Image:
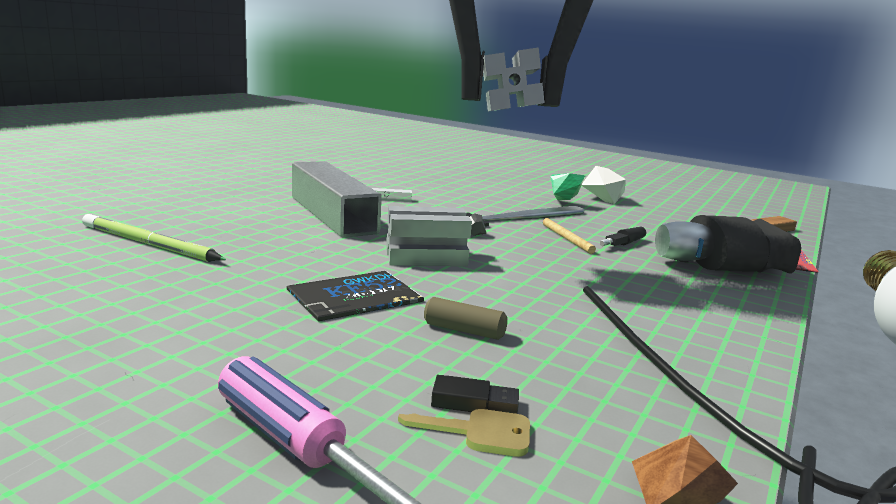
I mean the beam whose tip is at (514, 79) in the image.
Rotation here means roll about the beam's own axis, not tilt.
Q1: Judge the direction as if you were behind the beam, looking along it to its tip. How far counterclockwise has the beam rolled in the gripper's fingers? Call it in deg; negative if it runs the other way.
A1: -12
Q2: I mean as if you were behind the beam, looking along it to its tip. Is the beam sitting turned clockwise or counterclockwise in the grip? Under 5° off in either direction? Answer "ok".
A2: Clockwise
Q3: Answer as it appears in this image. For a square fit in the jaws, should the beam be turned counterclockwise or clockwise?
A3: Clockwise
